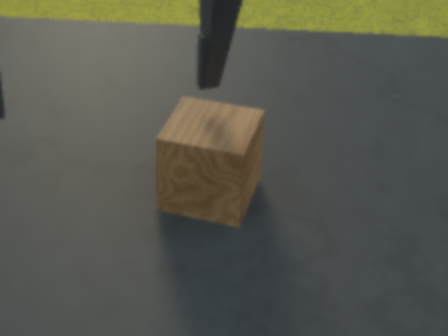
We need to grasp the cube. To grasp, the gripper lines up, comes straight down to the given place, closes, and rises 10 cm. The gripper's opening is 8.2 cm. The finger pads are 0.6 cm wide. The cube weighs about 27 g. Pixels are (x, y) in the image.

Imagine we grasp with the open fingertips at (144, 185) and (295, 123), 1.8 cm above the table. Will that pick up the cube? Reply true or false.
true
